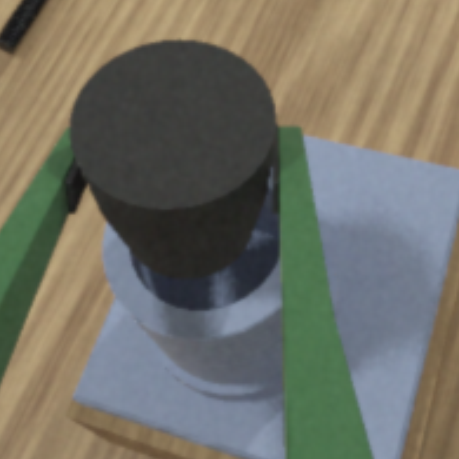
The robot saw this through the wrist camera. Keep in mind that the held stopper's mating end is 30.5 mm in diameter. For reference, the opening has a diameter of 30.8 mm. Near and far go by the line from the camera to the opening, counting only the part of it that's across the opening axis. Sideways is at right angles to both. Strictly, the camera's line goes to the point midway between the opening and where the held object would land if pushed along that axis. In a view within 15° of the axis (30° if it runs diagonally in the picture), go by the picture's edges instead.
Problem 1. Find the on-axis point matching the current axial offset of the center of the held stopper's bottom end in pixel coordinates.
(200, 222)
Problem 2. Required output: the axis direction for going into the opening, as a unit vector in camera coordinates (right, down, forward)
[0.14, 0.50, 0.86]
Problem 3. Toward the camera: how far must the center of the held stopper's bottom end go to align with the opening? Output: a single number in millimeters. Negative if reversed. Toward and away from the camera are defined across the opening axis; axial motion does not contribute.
+1.7
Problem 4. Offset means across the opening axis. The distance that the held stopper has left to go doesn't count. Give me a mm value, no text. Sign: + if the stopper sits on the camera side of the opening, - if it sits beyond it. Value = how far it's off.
-1.7
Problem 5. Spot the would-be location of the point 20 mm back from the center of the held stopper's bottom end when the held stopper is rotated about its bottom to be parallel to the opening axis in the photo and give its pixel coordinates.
(162, 170)
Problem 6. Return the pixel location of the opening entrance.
(206, 233)
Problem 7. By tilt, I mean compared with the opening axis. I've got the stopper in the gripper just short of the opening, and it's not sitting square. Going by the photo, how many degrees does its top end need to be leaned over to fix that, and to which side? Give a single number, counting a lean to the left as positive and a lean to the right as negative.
9°
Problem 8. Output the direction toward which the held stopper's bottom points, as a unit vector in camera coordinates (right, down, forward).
[0.00, 0.56, 0.83]
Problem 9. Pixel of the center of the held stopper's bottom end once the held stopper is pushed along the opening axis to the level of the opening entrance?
(195, 230)
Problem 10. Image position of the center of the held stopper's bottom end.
(189, 218)
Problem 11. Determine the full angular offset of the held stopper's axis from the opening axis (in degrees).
9
